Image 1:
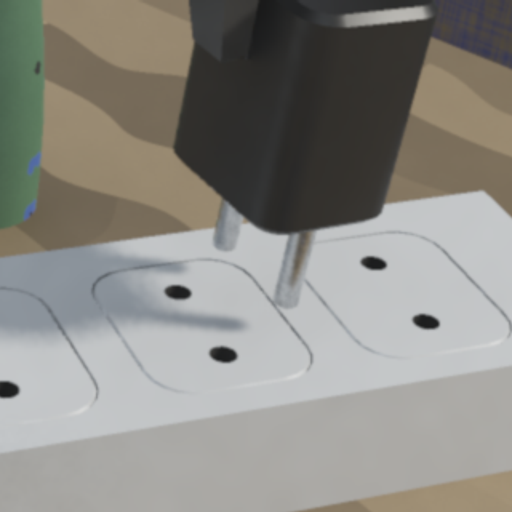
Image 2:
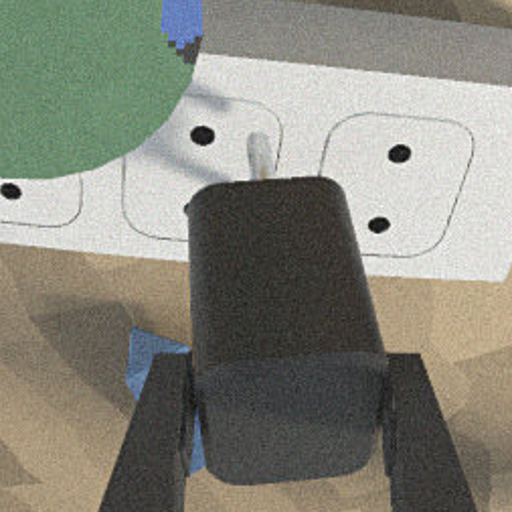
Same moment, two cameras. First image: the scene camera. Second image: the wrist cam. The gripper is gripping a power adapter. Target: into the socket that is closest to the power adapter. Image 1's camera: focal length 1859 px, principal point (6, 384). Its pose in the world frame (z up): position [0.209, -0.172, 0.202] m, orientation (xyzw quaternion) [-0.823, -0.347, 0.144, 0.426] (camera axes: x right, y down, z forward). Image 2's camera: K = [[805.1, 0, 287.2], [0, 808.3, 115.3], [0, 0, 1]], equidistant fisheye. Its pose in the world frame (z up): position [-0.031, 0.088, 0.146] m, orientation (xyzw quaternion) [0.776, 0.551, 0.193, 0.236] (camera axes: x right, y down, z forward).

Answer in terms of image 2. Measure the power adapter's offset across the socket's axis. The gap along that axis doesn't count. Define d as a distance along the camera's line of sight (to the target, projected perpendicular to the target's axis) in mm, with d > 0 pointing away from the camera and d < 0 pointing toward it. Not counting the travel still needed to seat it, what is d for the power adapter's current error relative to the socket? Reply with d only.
-3.4

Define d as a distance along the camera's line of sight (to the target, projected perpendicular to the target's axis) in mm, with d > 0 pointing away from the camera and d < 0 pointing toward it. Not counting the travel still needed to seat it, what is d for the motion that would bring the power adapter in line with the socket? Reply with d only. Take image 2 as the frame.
3.4
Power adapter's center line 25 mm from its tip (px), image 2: (271, 276)
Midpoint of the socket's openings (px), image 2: (198, 174)
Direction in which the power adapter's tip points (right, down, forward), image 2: [-0.11, -0.58, 0.81]

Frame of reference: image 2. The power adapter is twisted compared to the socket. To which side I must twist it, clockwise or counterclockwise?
Clockwise

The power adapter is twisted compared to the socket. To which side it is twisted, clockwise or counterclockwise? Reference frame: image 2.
Counterclockwise
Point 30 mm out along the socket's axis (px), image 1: (222, 169)
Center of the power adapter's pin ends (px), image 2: (258, 179)

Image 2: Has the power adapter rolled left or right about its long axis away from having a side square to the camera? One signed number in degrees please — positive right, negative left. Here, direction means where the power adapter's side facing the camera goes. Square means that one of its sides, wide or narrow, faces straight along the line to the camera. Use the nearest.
4.5
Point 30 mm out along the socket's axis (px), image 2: (190, 288)
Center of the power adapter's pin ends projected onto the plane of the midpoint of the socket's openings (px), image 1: (249, 299)

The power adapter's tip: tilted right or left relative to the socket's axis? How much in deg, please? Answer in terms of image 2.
4.3 deg left

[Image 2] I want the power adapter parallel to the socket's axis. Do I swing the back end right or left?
Left
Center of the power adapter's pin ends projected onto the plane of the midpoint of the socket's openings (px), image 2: (258, 162)
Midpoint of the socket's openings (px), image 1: (200, 322)
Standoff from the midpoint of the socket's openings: 5.2 mm
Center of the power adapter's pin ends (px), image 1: (253, 274)
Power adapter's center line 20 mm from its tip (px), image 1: (277, 172)

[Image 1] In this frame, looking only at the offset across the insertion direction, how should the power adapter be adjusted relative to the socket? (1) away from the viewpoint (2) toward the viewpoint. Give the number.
2

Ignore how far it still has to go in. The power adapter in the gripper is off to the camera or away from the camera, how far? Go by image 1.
Away from the camera, 9.3 mm.
